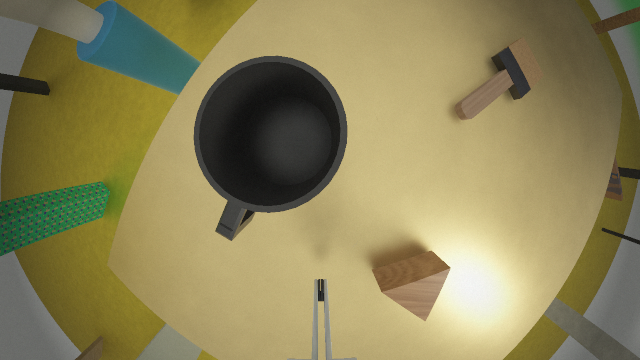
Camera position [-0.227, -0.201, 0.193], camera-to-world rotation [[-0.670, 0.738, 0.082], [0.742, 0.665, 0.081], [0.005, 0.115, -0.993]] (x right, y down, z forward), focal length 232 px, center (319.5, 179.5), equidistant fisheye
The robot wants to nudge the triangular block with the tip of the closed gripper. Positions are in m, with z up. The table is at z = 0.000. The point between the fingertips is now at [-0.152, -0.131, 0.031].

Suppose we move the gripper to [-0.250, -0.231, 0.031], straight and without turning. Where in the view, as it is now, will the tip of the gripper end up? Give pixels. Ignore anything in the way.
[309, 101]

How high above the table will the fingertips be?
0.031 m

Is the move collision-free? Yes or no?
No
